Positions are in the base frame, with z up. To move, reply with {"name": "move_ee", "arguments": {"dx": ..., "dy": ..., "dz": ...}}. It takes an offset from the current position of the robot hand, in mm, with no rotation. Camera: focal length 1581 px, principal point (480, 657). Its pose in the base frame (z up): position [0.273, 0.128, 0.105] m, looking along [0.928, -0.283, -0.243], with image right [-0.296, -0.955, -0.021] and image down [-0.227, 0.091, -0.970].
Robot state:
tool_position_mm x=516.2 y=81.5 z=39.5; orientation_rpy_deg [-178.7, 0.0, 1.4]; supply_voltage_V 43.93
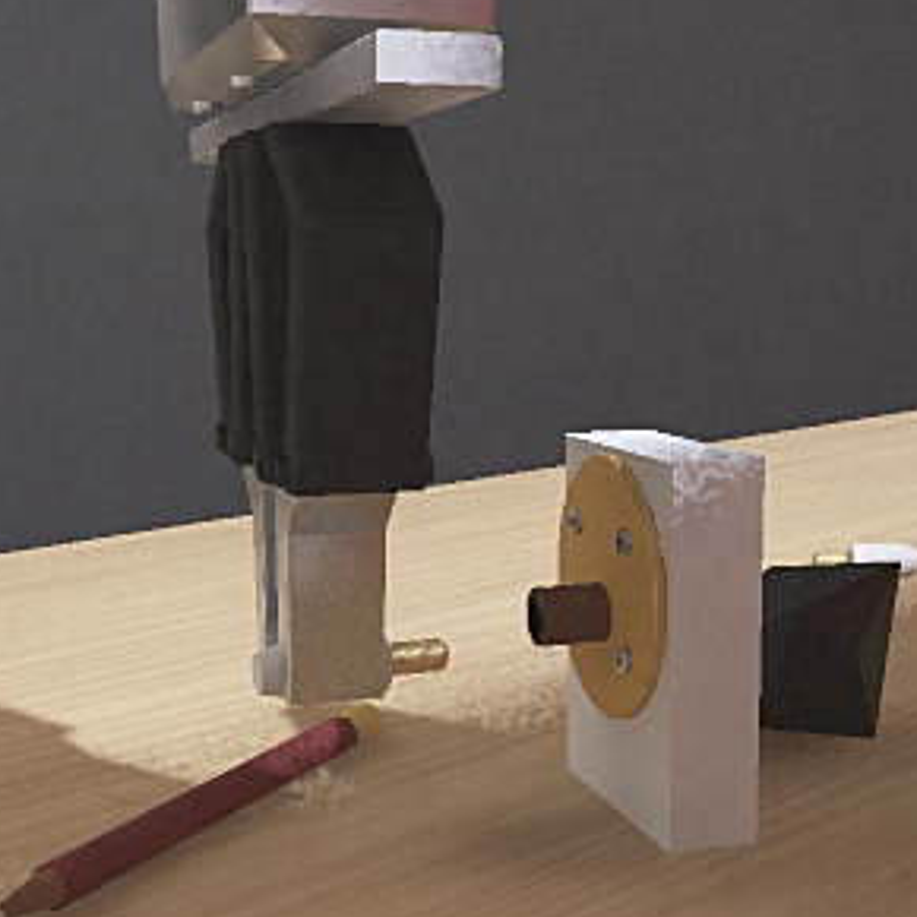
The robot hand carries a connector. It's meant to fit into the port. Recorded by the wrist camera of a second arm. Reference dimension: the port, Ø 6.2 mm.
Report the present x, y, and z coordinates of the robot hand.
x=516.2 y=81.5 z=39.5
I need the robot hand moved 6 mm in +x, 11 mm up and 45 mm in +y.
{"name": "move_ee", "arguments": {"dx": 6.0, "dy": 45.0, "dz": 11.0}}
